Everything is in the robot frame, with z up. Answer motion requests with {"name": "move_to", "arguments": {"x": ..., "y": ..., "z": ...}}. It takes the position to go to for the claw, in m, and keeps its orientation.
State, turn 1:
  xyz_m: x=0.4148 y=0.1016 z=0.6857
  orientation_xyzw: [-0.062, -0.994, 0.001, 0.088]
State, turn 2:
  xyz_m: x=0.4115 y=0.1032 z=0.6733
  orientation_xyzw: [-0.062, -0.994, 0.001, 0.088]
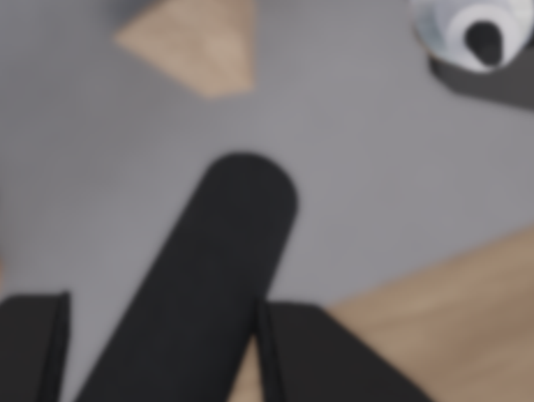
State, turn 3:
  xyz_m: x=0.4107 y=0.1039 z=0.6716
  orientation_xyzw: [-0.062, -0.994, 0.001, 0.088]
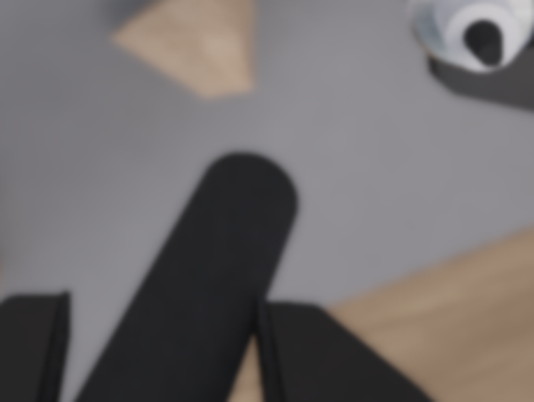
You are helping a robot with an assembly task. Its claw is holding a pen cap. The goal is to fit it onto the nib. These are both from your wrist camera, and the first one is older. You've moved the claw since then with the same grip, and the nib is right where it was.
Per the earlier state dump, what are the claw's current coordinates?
x=0.4107 y=0.1039 z=0.6716
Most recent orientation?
[-0.062, -0.994, 0.001, 0.088]
